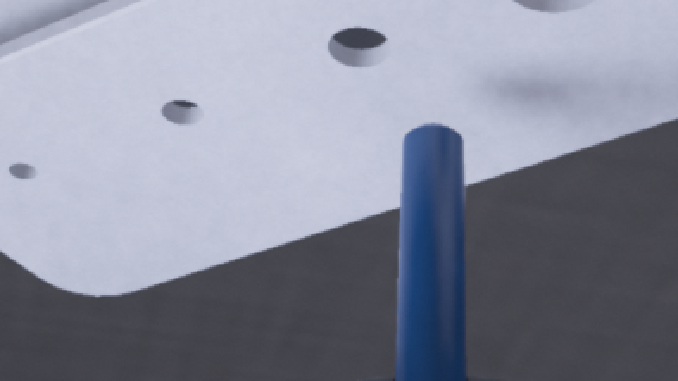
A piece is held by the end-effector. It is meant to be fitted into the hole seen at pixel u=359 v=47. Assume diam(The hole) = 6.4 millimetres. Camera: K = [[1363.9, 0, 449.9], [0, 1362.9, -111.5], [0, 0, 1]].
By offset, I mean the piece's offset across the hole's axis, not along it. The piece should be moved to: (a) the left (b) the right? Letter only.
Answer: a

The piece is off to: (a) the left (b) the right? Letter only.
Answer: b

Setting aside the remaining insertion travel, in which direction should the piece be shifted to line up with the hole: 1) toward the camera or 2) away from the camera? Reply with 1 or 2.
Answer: 1

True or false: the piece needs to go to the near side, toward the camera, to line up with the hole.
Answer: True

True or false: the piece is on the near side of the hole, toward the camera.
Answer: False
